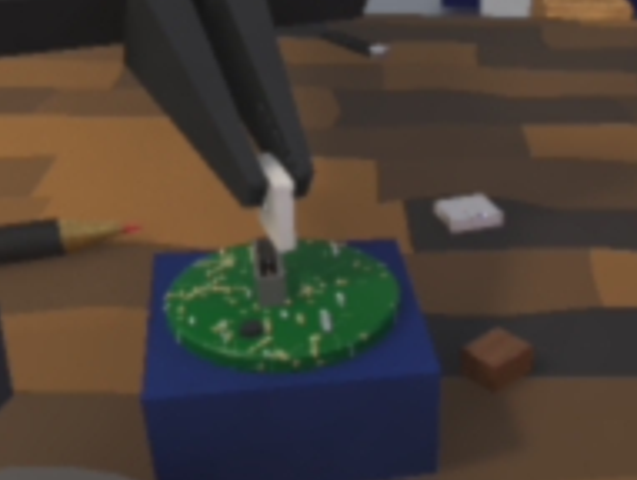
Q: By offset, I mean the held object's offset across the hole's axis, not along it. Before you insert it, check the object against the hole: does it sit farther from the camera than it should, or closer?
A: Farther

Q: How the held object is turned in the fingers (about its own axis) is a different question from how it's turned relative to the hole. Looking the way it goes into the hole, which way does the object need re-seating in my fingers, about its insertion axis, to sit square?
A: Counterclockwise

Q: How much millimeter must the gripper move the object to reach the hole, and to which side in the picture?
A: 3.3 mm to the left

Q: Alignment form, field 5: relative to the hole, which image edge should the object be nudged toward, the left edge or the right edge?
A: Left edge

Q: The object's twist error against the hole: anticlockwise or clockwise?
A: The twist error is anticlockwise.
